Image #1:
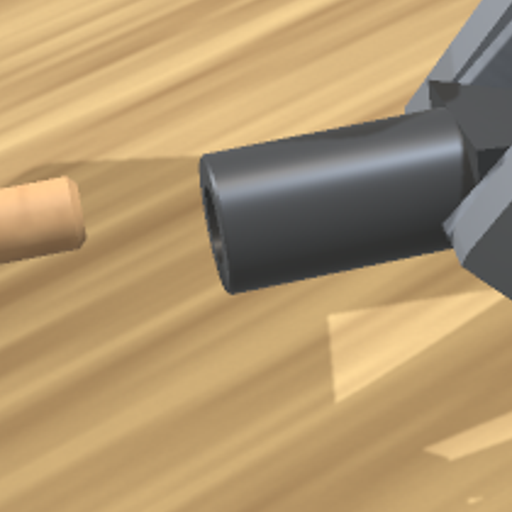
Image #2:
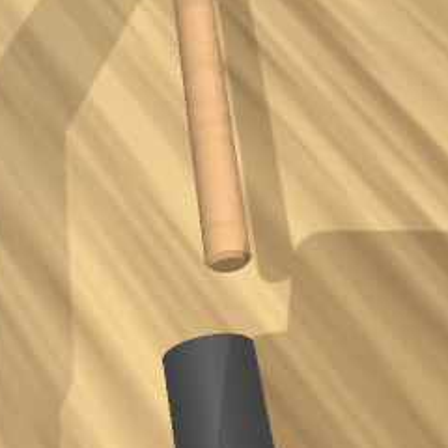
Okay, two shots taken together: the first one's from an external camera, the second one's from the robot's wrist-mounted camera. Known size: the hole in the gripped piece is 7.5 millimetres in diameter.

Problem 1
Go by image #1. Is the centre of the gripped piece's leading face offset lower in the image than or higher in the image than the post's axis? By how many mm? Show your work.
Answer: Leading end at x=213, y=225, post at x=81, y=211
Gap along the axis ≈ 11.8 mm
Pushed straight on, it lands at x=88, y=249
Its miss has a component of 39.0 px toward the bottom of the picture
Scale that way ≈ 10.81 px/mm
Offset = 39.0 / 10.81 = 3.6 mm
=> lower, 3.6 mm
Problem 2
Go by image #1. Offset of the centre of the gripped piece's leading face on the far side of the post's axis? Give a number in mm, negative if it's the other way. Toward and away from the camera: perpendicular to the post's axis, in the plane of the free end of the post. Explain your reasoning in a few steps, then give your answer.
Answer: Image #1: leading end at x=213, y=225, post at x=81, y=211
Image #2: leading end at x=208, y=350, post at x=228, y=265
Let g be the gap along the axis, d the offset away from image #1's camera, and s the offset downward in image #1
s ≈ 3.6 mm
In image #1 it looks 11.8 mm out along the axis: 1.0 g = 11.8
In image #2 it looks -4.5 mm across the axis (right is positive): 0.85 d - 0.52 s = -4.5
Solving: g = 11.8 mm, d = -3.1 mm
=> -3.1
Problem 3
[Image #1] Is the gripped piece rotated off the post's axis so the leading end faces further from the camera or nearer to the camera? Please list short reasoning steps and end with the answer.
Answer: Leading end at x=213, y=225
20 mm back along its center line: x=420, y=183
If it were straight, that would be at x=422, y=184
The difference has a component of 1.7 px further from the camera
At about 1.64 px/mm, that's 1.7 / 1.64 = 1.0 mm
Its tail end leans asin(1.0 / 20) = 3° that way, so its leading end points nearer to the camera
=> nearer
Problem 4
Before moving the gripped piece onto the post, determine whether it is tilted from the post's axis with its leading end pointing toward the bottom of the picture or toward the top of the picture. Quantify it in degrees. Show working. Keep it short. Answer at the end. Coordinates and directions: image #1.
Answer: Leading end at x=213, y=225
20 mm back along its center line: x=420, y=183
If it were straight, that would be at x=422, y=184
The difference has a component of 1.7 px toward the top of the picture
At about 10.72 px/mm, that's 1.7 / 10.72 = 0.2 mm
Its tail end leans asin(0.2 / 20) = 1° that way, so its leading end points toward the bottom of the picture
=> down, 1°
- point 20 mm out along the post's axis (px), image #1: x=289, y=170
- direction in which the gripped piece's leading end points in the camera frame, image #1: [-0.97, 0.18, -0.15]
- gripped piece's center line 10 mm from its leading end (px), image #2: x=220, y=420
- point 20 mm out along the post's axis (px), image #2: x=247, y=399
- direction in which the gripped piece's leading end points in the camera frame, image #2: [-0.18, -0.84, 0.52]
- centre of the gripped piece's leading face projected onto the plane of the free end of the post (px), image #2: x=199, y=273
